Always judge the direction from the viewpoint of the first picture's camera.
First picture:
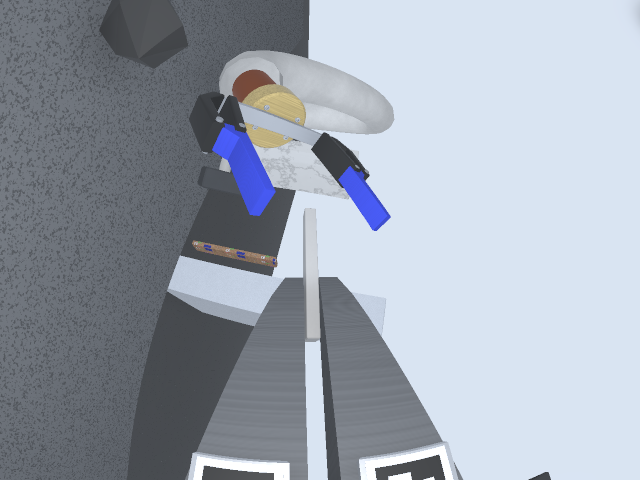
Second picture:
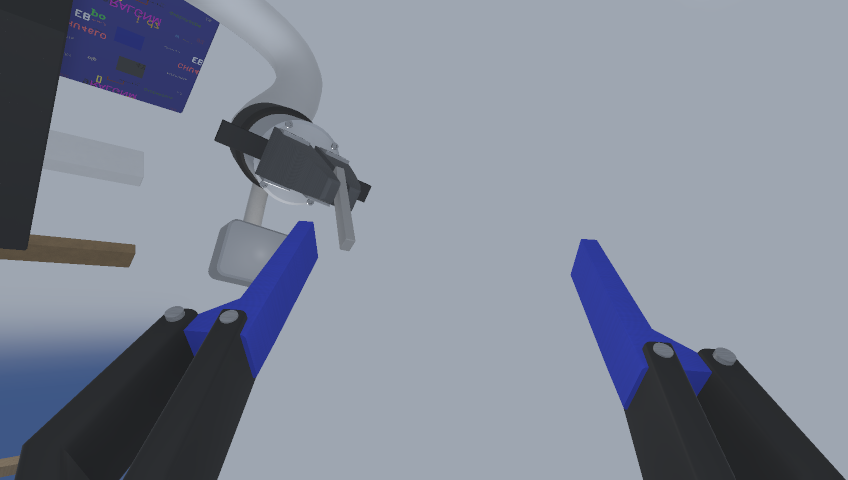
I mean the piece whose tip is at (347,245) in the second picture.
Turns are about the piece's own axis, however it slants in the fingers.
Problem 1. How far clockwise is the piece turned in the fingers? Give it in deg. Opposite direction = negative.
+8
